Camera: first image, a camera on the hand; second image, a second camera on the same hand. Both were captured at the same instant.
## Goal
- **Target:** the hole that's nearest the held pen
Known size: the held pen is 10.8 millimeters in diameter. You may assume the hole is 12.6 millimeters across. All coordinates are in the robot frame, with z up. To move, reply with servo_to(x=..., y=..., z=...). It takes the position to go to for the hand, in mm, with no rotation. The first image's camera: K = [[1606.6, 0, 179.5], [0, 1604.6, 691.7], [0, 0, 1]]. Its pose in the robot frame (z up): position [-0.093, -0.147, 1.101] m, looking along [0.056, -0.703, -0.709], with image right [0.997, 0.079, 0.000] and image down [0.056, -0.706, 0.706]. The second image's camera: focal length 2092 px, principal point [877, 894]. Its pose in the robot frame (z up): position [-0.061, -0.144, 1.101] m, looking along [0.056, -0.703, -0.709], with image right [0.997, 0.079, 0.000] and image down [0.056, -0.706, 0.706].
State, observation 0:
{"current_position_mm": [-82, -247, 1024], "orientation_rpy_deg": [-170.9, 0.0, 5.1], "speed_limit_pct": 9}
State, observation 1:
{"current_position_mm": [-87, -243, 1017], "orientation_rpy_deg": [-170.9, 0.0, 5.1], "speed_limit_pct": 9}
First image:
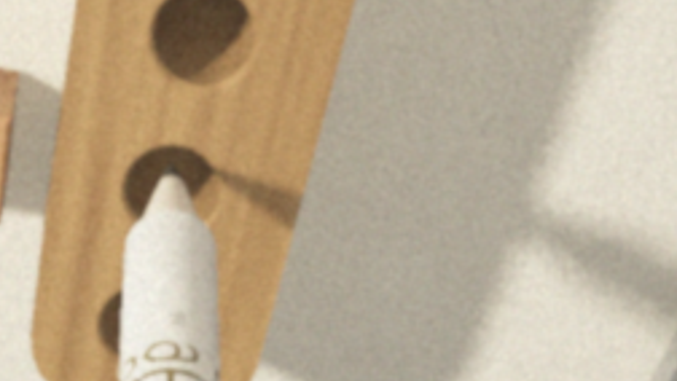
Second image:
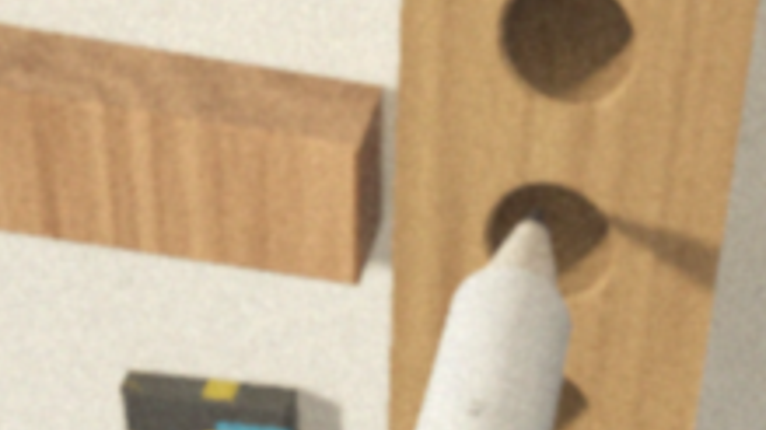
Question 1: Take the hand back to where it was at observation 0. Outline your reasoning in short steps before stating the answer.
Now at [-87, -243, 1017]
Move by [5, -4, 7]
x: -87 + 5 = -82
y: -243 - 4 = -247
z: 1017 + 7 = 1024
=> servo_to(x=-82, y=-247, z=1024)
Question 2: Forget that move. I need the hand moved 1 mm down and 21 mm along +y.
servo_to(x=-87, y=-222, z=1016)
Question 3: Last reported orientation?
[-170.9, 0.0, 5.1]
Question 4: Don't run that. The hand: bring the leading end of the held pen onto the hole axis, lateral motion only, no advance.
servo_to(x=-86, y=-249, z=1017)
